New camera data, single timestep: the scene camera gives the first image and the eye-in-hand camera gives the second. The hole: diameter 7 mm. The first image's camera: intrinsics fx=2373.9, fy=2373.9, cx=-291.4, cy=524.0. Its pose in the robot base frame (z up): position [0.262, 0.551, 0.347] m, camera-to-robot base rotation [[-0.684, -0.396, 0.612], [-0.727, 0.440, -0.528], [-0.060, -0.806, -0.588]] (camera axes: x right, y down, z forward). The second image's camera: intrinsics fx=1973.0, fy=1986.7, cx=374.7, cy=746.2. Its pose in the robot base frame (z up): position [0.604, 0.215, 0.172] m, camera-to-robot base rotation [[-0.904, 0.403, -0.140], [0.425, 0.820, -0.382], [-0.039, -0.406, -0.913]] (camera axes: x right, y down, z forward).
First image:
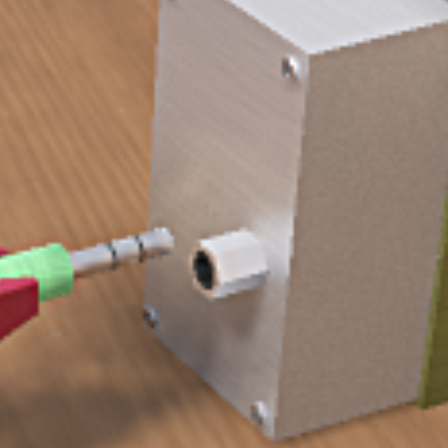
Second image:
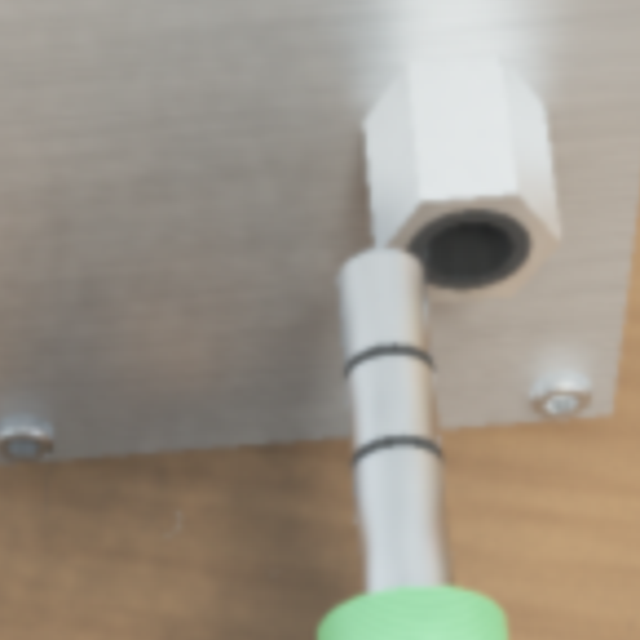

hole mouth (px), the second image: (468, 250)
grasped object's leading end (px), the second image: (380, 267)
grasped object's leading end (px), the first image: (169, 240)
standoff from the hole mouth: 5.9 mm
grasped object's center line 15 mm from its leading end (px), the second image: (395, 441)
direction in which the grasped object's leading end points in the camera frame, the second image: [-0.07, -0.91, 0.41]
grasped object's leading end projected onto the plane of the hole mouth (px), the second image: (375, 202)
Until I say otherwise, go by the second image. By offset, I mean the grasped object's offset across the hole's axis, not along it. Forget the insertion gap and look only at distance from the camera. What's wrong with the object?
Too close to the camera.
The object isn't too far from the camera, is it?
No, it isn't.
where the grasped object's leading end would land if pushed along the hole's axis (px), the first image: (190, 234)
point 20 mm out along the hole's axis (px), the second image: (492, 472)
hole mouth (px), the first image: (204, 270)
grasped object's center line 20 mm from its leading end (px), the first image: (97, 259)
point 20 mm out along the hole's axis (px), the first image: (132, 290)
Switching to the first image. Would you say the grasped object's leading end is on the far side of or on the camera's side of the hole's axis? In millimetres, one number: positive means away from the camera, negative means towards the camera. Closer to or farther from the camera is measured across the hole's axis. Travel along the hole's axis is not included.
+2.1
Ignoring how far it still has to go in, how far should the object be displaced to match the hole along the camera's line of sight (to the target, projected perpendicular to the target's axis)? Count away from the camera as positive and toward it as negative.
-2.1 mm
